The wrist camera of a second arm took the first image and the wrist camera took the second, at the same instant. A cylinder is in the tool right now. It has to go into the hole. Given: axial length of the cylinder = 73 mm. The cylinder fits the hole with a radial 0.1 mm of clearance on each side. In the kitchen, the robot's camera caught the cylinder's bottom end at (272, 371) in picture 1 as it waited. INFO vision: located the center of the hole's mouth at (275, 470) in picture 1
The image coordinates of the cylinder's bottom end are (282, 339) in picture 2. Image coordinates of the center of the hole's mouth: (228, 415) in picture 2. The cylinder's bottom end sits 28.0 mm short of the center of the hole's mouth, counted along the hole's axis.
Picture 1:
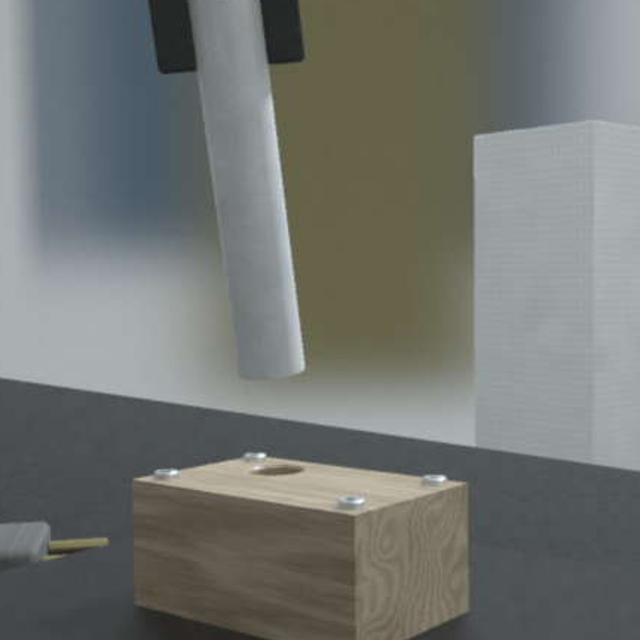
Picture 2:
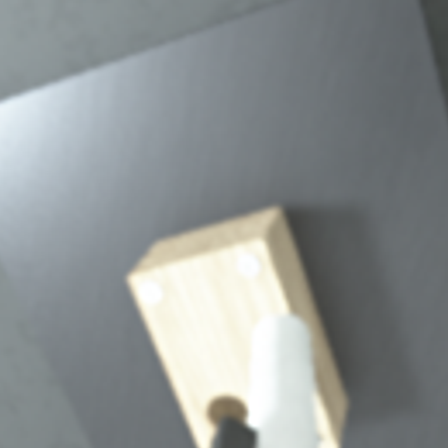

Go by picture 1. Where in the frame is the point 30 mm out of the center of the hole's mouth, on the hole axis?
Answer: (273, 347)
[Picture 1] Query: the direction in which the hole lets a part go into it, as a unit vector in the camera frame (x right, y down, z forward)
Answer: [0.01, 1.00, 0.06]
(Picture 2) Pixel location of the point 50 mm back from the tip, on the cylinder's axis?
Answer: (284, 432)
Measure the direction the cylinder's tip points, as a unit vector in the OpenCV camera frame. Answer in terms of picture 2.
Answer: [0.00, -0.40, 0.92]
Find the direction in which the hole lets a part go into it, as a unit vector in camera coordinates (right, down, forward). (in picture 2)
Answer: [0.16, -0.46, 0.87]
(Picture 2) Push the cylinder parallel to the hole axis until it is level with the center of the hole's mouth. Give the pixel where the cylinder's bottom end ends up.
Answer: (298, 295)
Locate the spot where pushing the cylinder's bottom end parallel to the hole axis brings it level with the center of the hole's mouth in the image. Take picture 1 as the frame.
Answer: (274, 508)
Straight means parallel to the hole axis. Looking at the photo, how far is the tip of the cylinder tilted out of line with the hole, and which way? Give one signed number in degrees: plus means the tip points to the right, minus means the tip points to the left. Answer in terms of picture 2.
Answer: -7°
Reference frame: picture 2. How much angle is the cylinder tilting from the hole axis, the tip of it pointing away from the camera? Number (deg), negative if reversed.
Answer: +7
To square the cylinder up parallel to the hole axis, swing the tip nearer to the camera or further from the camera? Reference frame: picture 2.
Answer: Nearer
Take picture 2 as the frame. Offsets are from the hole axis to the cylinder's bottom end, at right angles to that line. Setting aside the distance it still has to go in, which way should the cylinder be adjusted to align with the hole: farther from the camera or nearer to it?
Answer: Farther
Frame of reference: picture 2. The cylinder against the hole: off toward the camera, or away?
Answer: toward the camera
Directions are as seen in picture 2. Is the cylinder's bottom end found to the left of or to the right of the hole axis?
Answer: Right
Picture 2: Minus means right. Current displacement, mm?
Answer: -6 mm
